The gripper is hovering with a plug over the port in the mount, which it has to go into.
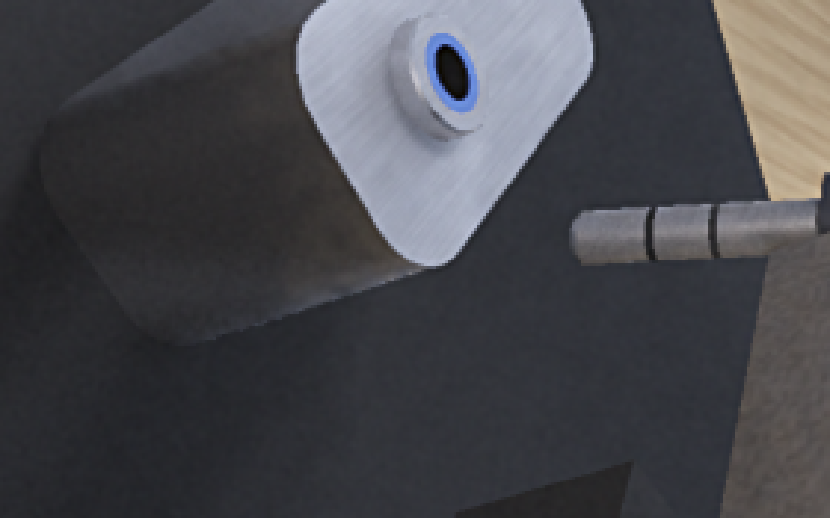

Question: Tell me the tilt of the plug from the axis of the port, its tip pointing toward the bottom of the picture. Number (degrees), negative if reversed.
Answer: -15
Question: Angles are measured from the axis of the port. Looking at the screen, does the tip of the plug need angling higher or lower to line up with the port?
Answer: Lower
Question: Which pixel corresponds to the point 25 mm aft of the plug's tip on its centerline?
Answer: (785, 227)
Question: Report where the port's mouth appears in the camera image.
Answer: (452, 72)
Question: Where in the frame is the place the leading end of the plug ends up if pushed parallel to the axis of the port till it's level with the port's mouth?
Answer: (515, 258)
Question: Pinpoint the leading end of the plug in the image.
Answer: (576, 238)
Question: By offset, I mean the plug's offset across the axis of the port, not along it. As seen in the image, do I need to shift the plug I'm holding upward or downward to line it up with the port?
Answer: upward
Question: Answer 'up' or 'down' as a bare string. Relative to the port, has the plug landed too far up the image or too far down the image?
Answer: down
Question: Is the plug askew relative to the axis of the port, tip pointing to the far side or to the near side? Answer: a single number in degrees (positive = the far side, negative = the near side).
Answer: -9
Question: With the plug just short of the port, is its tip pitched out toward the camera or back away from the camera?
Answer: Out toward the camera
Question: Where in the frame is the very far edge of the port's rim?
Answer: (468, 69)
